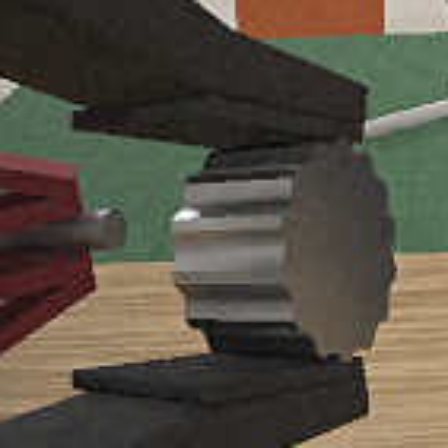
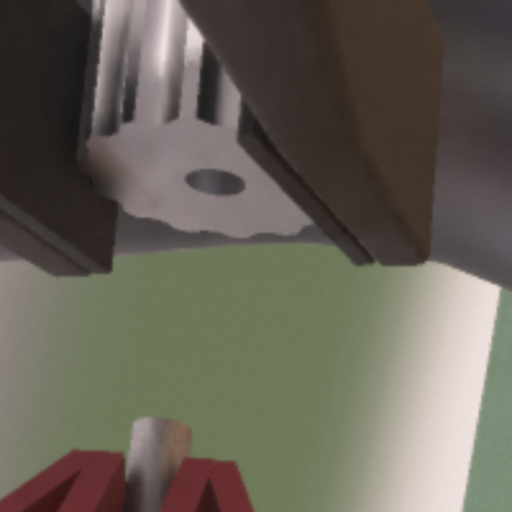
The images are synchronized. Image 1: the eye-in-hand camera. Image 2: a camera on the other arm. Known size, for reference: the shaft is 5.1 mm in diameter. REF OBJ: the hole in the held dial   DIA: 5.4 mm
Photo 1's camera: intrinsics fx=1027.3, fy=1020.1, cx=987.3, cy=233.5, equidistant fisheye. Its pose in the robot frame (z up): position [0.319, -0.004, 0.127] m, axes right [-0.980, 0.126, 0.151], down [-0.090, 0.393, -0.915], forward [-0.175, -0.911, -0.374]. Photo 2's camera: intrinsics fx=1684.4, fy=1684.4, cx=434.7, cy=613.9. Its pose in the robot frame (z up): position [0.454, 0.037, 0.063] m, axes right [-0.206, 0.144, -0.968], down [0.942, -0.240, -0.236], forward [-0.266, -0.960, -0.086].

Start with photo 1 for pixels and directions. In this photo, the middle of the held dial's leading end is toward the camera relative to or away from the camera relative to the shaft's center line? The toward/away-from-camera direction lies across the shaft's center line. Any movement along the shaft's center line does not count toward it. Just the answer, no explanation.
toward
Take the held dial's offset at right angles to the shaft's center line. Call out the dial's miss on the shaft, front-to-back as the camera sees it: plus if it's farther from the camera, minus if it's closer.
-2.0 mm
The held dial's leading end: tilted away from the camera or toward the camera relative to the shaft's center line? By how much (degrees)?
away, 3°
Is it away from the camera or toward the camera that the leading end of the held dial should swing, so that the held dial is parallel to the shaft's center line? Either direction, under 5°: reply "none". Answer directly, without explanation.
none
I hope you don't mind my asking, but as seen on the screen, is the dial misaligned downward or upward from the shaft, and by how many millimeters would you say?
Downward, 3.1 mm
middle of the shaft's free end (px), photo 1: (115, 229)
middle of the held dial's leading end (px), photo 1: (237, 252)
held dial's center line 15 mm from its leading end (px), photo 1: (341, 249)
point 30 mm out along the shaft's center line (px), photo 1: (302, 222)
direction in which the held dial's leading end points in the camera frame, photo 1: [-1.00, 0.02, -0.05]
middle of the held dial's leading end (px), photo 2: (215, 182)
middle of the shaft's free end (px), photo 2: (163, 427)
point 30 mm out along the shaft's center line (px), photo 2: (201, 112)
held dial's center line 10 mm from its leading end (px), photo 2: (225, 76)
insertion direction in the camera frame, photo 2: [-0.08, 0.97, -0.23]
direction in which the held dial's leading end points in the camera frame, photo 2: [-0.06, 0.98, -0.18]
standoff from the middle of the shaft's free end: 21.9 mm
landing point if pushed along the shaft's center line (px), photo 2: (187, 419)
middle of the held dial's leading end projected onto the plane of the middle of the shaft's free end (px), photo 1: (105, 255)
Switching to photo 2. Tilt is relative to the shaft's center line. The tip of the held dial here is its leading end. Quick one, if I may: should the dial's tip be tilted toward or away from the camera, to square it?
Toward
